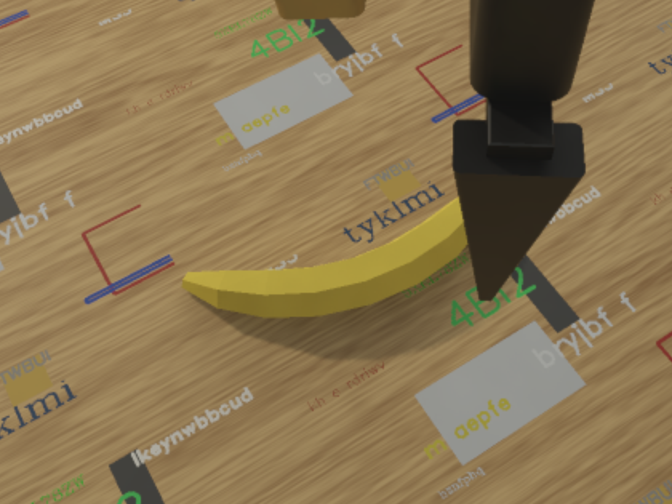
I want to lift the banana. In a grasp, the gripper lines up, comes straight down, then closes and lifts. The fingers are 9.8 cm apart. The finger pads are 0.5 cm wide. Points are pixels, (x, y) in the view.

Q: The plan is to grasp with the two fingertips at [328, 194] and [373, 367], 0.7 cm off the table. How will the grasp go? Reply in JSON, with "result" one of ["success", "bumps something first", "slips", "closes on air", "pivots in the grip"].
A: {"result": "success"}
